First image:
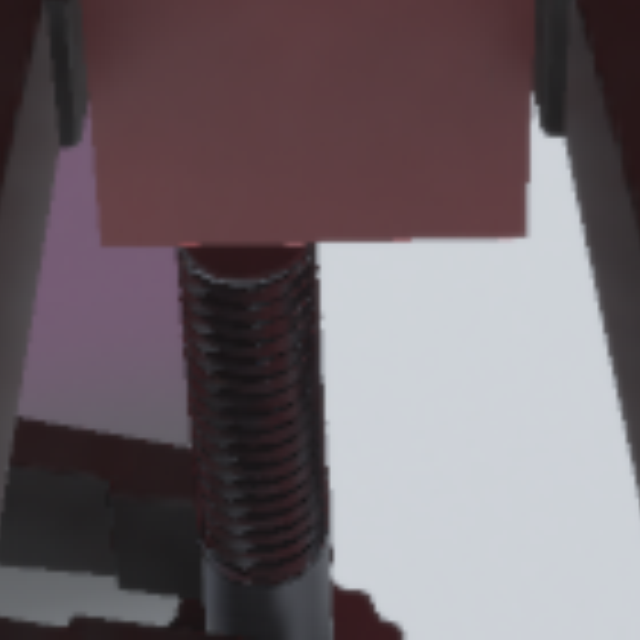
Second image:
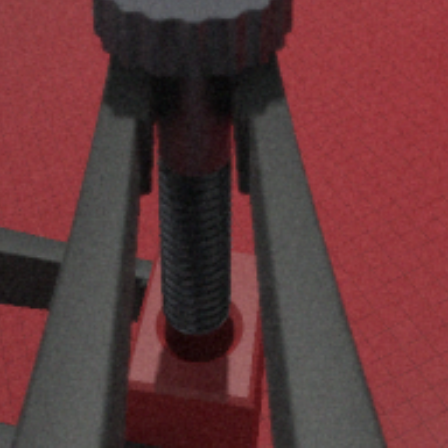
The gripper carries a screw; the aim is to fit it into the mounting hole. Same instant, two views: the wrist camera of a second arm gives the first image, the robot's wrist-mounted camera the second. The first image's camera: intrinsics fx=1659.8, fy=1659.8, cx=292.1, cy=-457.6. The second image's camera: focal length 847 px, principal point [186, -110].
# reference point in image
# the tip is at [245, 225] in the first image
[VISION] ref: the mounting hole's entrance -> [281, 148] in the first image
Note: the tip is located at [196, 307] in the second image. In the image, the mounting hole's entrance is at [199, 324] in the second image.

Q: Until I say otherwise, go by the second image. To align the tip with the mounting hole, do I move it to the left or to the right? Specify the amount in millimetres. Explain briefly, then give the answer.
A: Tip at [196, 307], mounting hole at [199, 324]
Gap along the axis ≈ 10.3 mm
Pushed straight in, it lands at [196, 339]
Its miss has a component of 3.0 px to the left
Scale that way ≈ 4.24 px/mm
Offset = 3.0 / 4.24 = 0.7 mm
Final answer: Right, 0.7 mm
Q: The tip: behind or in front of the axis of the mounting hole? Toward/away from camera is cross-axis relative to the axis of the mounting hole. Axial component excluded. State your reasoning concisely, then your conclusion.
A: The second image: tip at [196, 307], mounting hole at [199, 324]
The first image: tip at [245, 225], mounting hole at [281, 148]
Let g be the gap along the axis, d the offset away from the second image's camera, and s the offset to the right in the second image
s ≈ -0.7 mm
In the second image it looks 3.4 mm out along the axis: 0.63 g + 0.77 d = 3.4
In the first image it looks -4.2 mm across the axis (right is positive): 0.98 d + 0.18 s = -4.2
Solving: g = 10.5 mm, d = -4.2 mm
Final answer: In front
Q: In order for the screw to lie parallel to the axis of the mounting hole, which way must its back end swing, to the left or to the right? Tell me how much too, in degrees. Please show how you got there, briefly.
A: Tip at [196, 307]
50 mm back along its center line: [194, 130]
If it were straight, that would be at [196, 132]
The difference has a component of 2.2 px to the left
At about 4.86 px/mm, that's 2.2 / 4.86 = 0.5 mm
Its back end leans asin(0.5 / 50) = 1° that way, so its tip points to the right
Final answer: Right, 1°
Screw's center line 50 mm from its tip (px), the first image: [265, 555]
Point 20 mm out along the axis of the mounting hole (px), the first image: [285, 292]
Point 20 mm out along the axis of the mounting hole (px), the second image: [199, 262]
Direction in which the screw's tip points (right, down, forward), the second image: [0.01, 0.92, 0.38]
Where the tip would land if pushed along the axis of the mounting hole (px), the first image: [242, 150]
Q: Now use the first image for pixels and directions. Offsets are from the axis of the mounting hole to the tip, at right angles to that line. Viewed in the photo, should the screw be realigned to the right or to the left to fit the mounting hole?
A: Right
